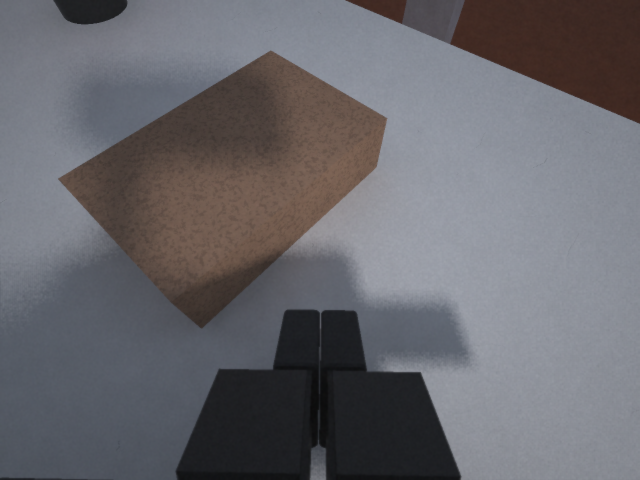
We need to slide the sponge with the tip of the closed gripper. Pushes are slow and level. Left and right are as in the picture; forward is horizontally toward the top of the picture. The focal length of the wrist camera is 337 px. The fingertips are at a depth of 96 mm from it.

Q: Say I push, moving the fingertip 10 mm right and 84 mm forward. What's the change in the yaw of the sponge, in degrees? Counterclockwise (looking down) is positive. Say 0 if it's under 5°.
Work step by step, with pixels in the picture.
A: The push goes from (320, 346) to (344, 134).
In the picture, it goes mostly up.
The center of mass is at (240, 172). Projected to the push's height, it's at (237, 163).
The push's line passes right of the center of mass.
Pushing up, right of the center of mass, turns it counterclockwise.
Answer: 20

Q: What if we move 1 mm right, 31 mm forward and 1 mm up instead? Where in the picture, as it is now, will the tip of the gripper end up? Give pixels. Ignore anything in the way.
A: (323, 248)

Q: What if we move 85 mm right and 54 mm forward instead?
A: (552, 192)
